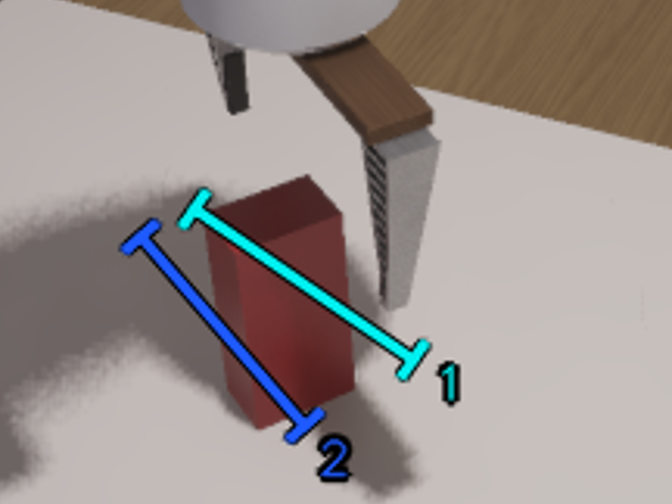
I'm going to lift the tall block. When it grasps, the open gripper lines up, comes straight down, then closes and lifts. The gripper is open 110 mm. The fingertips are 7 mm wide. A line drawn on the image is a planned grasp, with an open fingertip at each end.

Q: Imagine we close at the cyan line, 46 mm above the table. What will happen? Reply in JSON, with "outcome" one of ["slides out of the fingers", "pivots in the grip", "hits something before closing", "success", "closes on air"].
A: {"outcome": "success"}
